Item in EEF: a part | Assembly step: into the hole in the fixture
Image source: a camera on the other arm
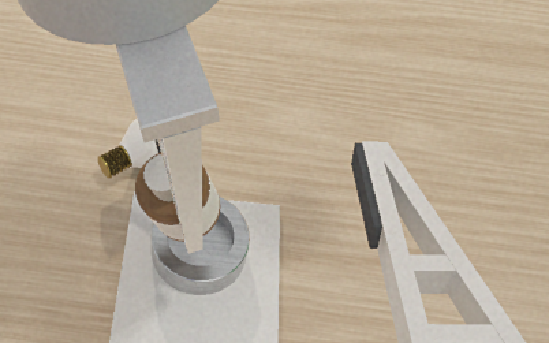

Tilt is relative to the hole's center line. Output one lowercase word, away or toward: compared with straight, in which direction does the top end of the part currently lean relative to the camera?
toward
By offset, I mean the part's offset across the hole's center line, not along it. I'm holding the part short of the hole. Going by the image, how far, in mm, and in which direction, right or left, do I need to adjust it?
6.4 mm, right
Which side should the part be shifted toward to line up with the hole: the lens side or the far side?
the far side
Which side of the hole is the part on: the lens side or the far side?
the lens side
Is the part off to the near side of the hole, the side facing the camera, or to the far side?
near
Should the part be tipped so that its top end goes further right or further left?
right
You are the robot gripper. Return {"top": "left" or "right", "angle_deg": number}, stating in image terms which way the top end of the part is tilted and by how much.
{"top": "left", "angle_deg": 12}
